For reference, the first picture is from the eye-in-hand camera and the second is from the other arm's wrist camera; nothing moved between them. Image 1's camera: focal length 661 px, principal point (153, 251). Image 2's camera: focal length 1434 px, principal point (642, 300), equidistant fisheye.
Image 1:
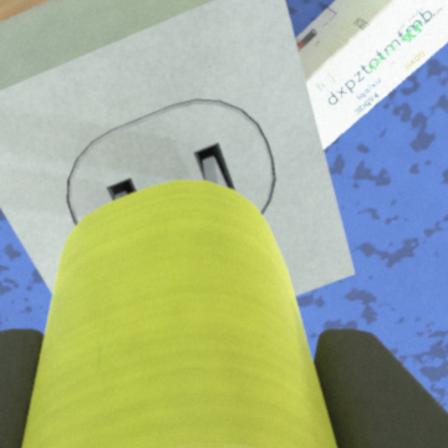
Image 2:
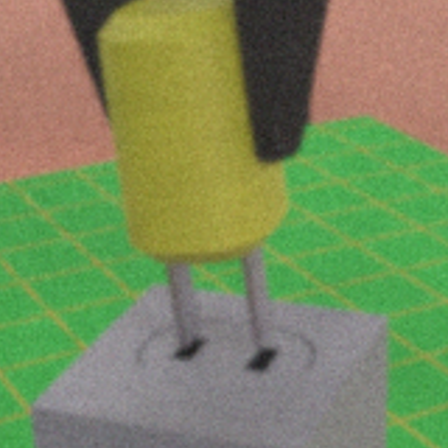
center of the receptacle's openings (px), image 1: (172, 190)
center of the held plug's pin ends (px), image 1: (172, 193)
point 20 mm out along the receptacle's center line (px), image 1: (197, 271)
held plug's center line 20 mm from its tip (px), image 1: (177, 284)
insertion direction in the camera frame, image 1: [-0.12, -0.54, 0.84]
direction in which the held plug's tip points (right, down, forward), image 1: [0.00, -0.57, 0.82]
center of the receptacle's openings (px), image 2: (225, 353)
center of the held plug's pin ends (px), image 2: (226, 340)
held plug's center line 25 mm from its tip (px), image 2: (204, 192)
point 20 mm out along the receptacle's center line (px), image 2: (222, 237)
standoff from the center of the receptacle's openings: 2.0 mm
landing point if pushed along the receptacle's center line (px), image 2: (227, 352)
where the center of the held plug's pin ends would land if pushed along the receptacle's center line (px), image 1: (170, 186)

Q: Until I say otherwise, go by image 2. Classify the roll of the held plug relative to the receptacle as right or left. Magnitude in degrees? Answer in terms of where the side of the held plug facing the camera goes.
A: 4° right

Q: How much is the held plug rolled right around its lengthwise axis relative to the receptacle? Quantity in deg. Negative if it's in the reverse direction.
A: +4

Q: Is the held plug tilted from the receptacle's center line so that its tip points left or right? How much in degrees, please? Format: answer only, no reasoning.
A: 7° right

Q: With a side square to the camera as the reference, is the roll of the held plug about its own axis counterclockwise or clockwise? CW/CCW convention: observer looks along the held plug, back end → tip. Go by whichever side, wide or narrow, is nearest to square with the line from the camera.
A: clockwise

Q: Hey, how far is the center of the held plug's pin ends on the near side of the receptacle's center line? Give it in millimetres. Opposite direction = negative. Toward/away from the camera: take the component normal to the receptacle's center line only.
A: -0.6

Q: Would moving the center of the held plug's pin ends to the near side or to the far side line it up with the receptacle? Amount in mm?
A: 0.6 mm to the near side

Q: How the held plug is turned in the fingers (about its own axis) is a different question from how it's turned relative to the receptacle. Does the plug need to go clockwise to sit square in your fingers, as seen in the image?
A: Yes

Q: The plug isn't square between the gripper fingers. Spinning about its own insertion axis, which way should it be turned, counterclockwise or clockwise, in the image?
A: clockwise

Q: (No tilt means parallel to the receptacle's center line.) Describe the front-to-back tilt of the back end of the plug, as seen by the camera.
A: Leaning away from the camera

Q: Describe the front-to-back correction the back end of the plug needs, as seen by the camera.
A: Leaning toward the camera

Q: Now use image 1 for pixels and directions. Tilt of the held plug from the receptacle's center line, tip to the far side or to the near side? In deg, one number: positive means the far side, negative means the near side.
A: -1

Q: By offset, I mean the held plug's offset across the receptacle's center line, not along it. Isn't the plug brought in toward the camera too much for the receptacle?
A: Yes

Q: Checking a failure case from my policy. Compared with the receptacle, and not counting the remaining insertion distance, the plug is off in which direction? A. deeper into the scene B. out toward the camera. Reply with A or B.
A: B
